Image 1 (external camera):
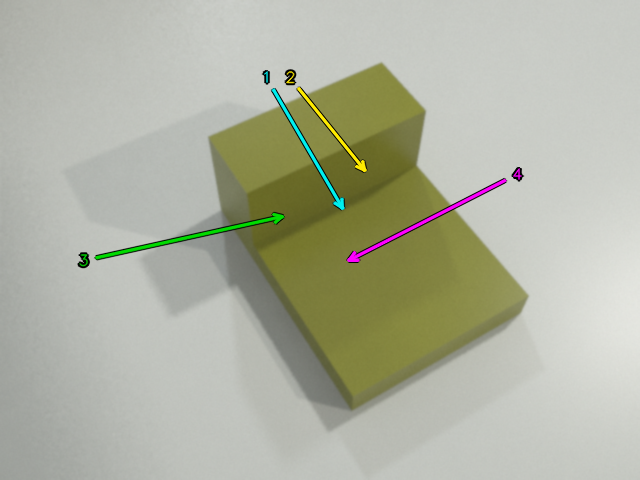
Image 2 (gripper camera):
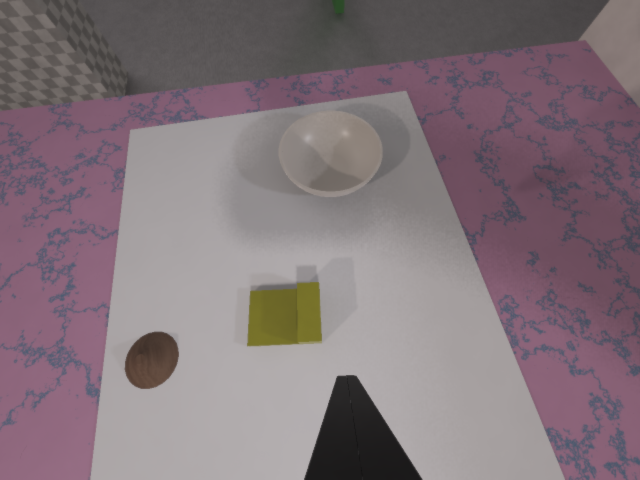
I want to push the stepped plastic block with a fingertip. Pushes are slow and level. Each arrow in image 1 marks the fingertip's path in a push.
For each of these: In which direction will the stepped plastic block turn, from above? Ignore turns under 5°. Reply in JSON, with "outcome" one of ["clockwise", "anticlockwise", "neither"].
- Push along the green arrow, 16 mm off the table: {"outcome": "neither"}
